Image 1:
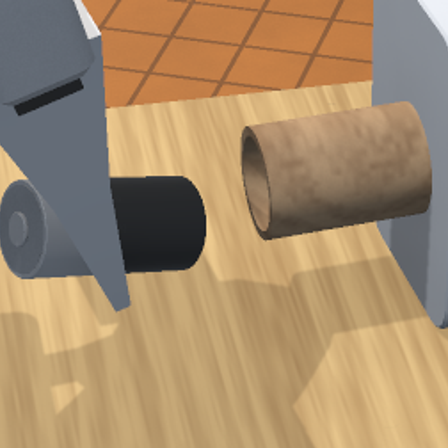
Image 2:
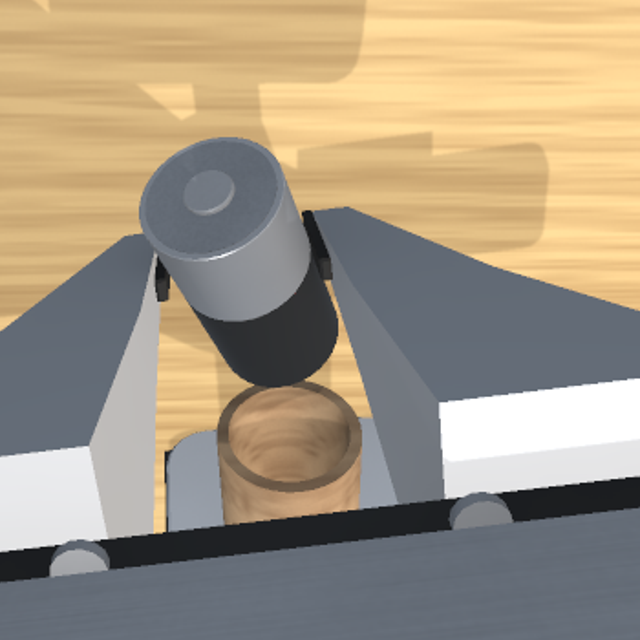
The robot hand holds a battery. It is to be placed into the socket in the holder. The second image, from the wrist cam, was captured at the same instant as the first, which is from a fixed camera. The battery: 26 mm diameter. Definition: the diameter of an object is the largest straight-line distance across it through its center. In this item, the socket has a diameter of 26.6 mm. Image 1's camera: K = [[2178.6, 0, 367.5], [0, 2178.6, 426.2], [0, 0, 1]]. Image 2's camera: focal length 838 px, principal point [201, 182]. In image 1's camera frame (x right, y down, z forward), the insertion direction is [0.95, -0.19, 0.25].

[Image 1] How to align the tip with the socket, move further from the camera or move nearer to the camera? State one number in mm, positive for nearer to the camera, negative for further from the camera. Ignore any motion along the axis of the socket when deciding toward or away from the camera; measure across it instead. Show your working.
Image 1: tip at [181, 223], socket at [256, 183]
Image 2: tip at [278, 331], socket at [288, 431]
Let g be the gap along the axis, d the offset away from image 1's camera, and s the offset downward in image 1
s ≈ 7.3 mm
In image 1 it looks 22.1 mm out along the axis: 0.98 g + 0.22 d = 22.1
In image 2 it looks -1.7 mm across the axis (right is positive): 0.75 d - 0.66 s = -1.7
Solving: g = 21.6 mm, d = 4.2 mm
Answer: 4.2

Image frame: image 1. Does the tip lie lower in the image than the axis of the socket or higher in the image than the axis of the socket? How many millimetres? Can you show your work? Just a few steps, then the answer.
Tip at [181, 223], socket at [256, 183]
Gap along the axis ≈ 21.8 mm
Pushed straight in, it lands at [257, 210]
Its miss has a component of 26.4 px toward the bottom of the picture
Scale that way ≈ 3.63 px/mm
Offset = 26.4 / 3.63 = 7.3 mm
Answer: 7.3 mm lower

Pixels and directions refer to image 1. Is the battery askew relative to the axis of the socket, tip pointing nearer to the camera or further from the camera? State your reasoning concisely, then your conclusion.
If it were straight, the battery would be seen about 79° from end-on
It's seen about 57° from end-on
Its tail end leans 79 - 57 = 22° nearer to the camera, so its tip points further from the camera
Answer: Further

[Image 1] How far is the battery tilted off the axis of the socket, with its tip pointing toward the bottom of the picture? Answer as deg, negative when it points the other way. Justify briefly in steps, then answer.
Tip at [181, 223]
50 mm back along its center line: [20, 229]
If it were straight, that would be at [1, 253]
The difference has a component of 20.6 px toward the top of the picture
At about 3.79 px/mm, that's 20.6 / 3.79 = 5.4 mm
Its tail end leans asin(5.4 / 50) = 6° that way, so its tip points toward the bottom of the picture
Answer: 6
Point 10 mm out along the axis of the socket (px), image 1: [221, 189]
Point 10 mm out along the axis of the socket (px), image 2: [288, 399]
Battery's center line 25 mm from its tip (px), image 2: [248, 270]
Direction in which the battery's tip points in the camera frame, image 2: [0.30, 0.60, 0.74]
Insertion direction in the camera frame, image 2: [0.07, 0.85, 0.52]
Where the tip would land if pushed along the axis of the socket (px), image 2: [280, 403]

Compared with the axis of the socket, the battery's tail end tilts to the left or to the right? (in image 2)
Left

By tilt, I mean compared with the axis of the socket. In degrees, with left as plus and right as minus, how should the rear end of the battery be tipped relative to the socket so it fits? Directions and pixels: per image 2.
-13°
